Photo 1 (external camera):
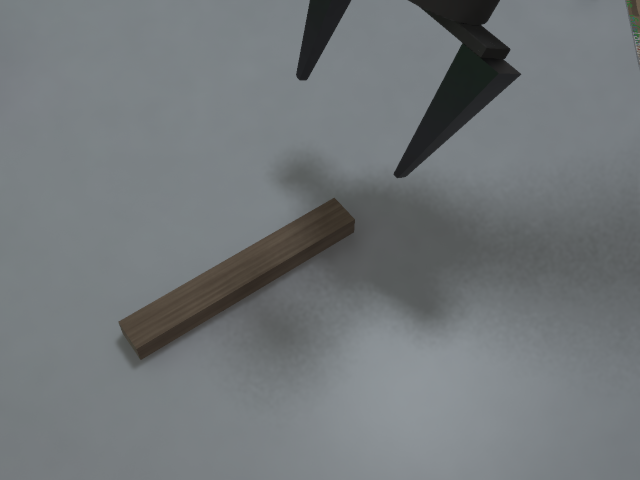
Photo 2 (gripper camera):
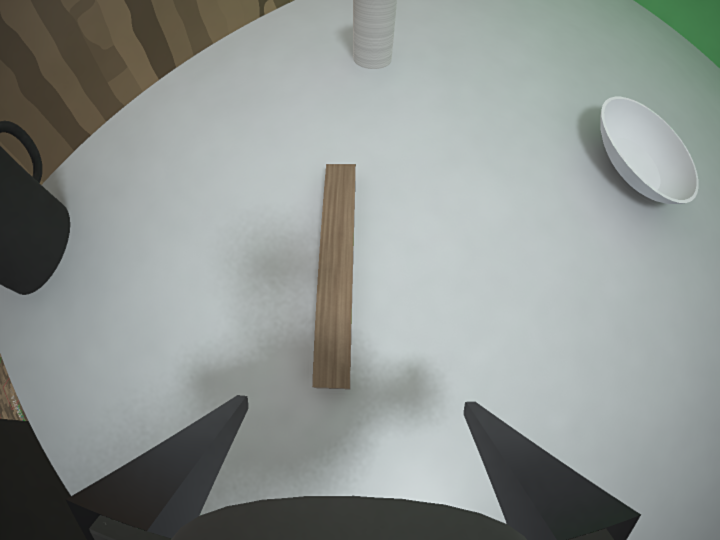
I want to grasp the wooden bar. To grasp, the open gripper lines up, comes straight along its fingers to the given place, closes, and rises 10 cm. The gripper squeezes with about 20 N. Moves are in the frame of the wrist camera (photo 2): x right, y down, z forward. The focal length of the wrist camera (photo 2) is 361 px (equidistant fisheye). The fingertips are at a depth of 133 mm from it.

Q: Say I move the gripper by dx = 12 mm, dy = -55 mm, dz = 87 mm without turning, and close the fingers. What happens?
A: It's held firmly, and lifts cleanly.

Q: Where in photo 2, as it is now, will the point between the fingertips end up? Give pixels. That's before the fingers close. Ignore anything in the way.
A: (377, 267)

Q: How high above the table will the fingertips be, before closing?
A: 6 mm

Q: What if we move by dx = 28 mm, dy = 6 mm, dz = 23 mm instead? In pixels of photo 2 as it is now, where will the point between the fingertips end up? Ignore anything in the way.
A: (417, 399)

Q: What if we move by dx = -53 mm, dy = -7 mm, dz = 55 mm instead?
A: (259, 355)
